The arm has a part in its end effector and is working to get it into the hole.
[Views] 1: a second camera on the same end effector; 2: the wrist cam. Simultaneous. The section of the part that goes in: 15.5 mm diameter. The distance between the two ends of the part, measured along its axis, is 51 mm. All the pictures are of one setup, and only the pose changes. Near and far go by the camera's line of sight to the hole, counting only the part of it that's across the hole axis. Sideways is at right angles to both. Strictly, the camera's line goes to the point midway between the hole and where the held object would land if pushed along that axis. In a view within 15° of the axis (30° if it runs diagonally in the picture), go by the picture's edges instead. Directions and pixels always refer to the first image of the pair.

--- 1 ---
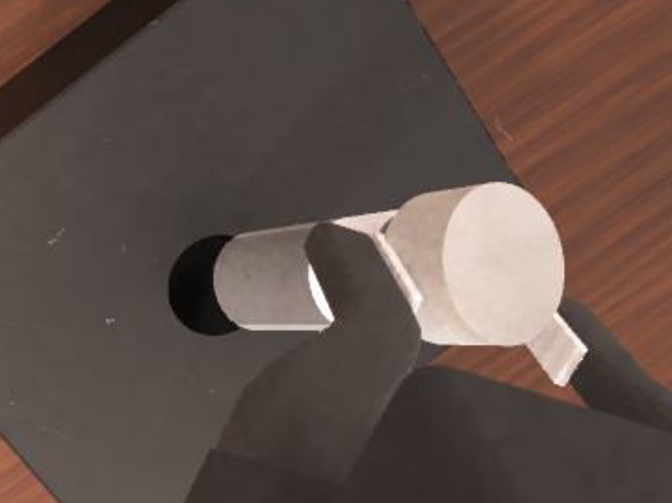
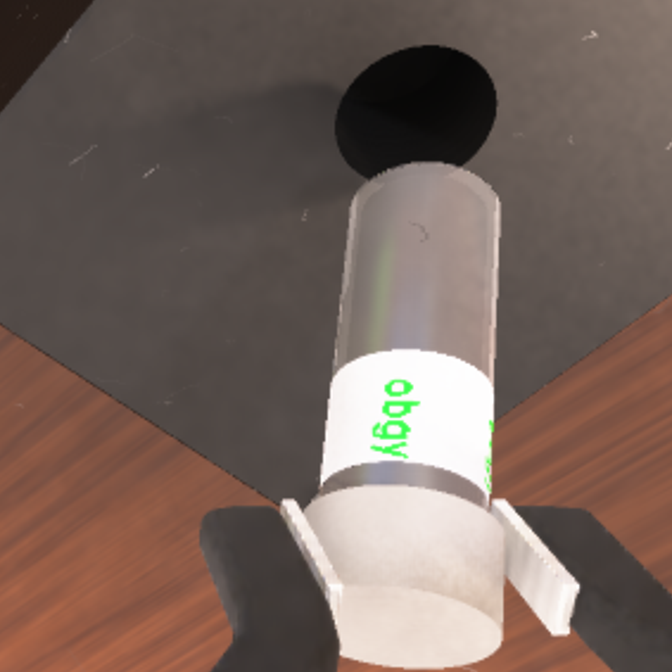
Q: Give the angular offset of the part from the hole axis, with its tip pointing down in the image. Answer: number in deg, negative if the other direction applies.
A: 17

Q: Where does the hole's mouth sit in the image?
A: (218, 285)

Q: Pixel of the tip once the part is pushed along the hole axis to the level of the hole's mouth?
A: (226, 261)

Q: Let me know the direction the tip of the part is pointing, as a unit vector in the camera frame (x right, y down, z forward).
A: [-0.41, 0.11, 0.90]

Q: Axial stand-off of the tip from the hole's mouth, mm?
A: 12.2 mm

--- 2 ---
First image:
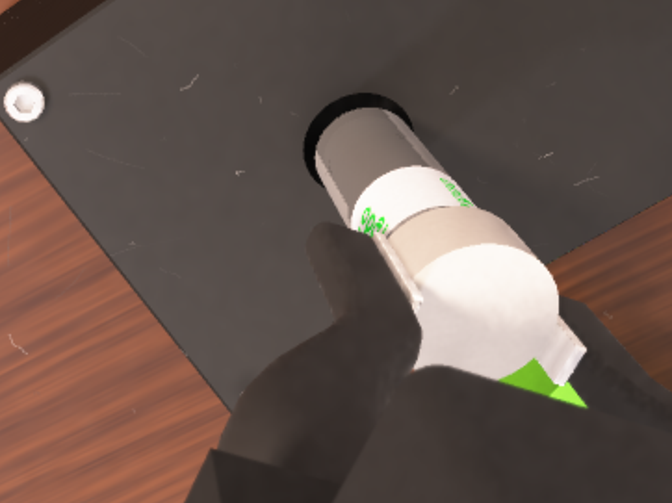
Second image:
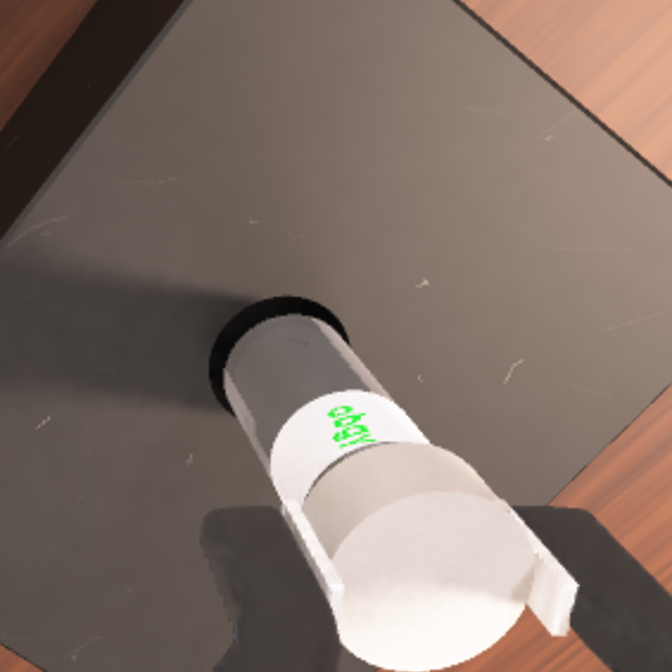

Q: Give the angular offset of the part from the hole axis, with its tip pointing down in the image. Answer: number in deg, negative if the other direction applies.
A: 0

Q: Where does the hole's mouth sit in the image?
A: (358, 145)

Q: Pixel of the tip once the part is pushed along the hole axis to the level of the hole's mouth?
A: (358, 145)

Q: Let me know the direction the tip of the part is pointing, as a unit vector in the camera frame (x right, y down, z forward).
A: [0.00, -0.41, 0.91]

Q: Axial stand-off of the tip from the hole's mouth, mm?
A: 2.6 mm

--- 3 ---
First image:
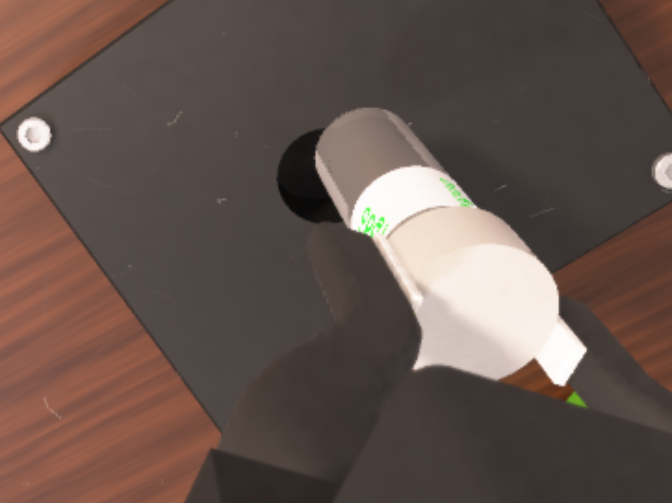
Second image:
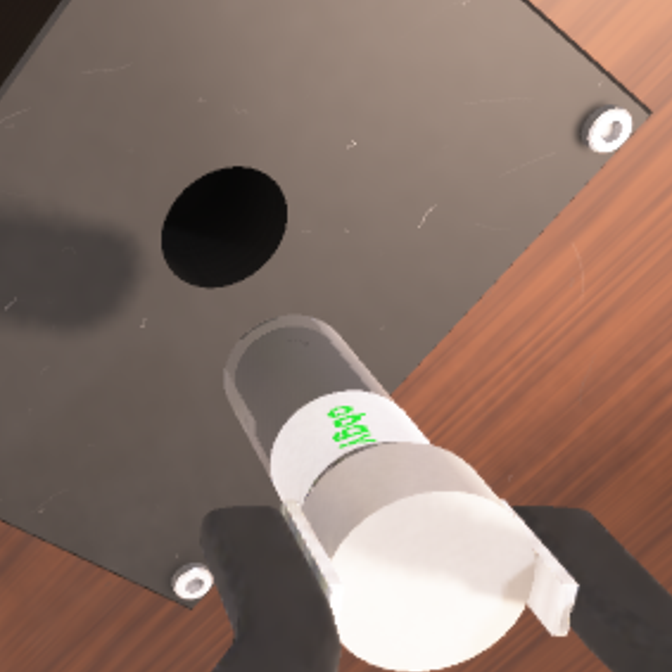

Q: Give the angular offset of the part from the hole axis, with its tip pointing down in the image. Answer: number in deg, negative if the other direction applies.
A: -12

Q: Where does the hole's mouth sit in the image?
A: (326, 176)

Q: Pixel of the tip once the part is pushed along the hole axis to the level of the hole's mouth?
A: (344, 131)

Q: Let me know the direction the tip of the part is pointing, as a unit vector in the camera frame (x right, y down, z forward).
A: [0.00, -0.41, 0.91]

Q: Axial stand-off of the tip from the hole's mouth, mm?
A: 22.8 mm

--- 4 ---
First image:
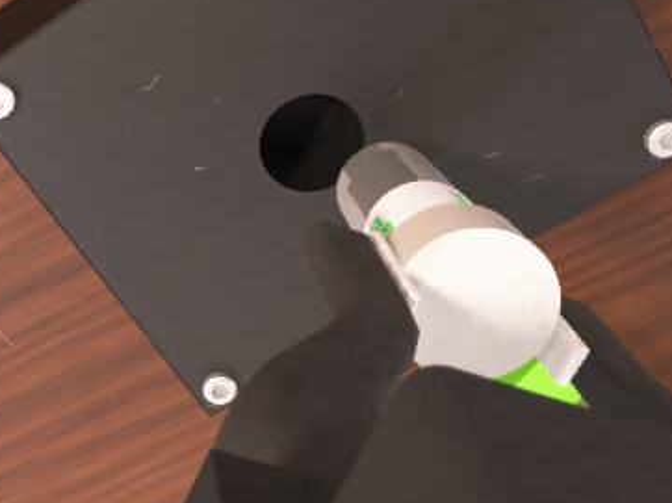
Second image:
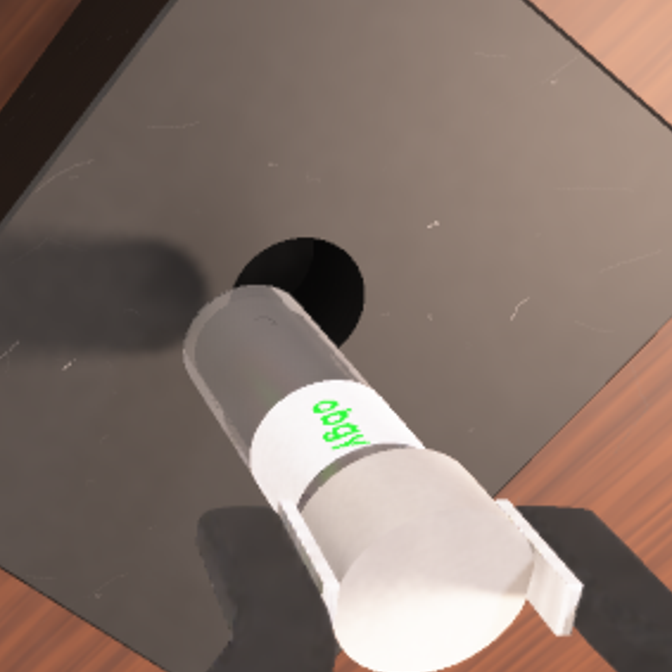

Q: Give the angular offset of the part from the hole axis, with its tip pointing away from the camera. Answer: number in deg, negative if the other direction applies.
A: 9

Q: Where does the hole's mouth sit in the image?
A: (311, 143)

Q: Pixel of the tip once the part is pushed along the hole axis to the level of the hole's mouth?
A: (367, 160)

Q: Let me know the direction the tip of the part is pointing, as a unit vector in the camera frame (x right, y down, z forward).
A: [0.08, -0.27, 0.96]

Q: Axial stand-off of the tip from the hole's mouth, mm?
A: 12.1 mm

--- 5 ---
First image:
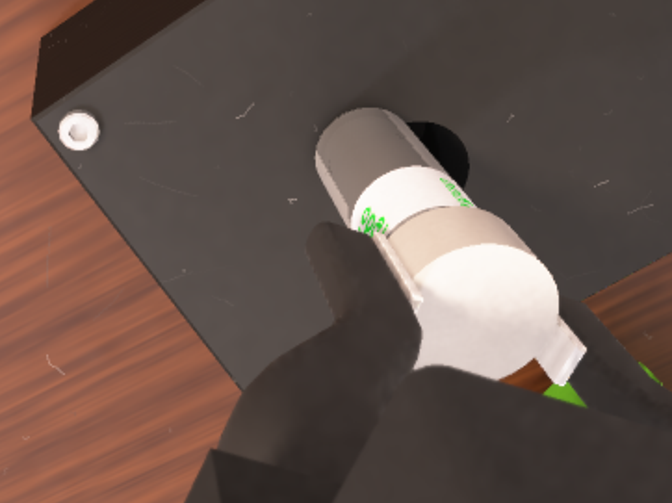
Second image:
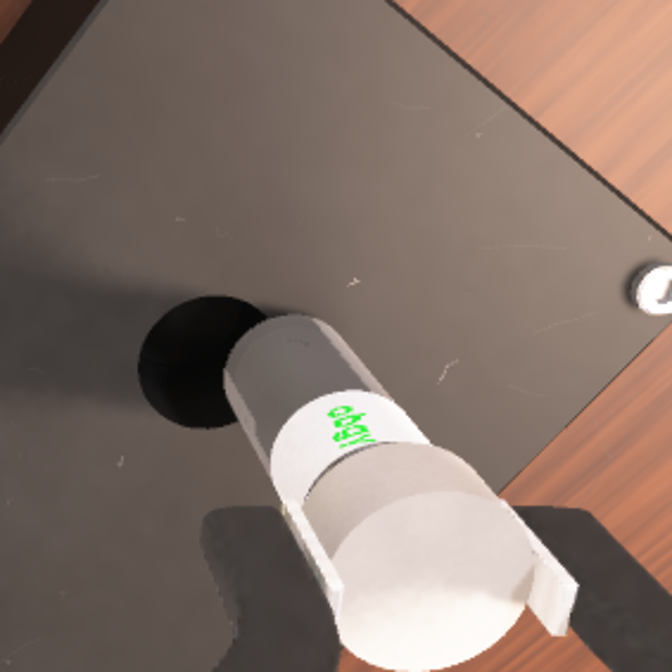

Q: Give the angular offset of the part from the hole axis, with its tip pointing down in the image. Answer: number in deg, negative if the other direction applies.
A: 0

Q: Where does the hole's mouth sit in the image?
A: (413, 173)

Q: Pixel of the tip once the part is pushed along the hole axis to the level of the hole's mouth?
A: (362, 151)

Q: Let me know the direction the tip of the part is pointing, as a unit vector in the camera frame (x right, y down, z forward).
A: [0.00, -0.41, 0.91]

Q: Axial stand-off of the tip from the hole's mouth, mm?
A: 0.1 mm
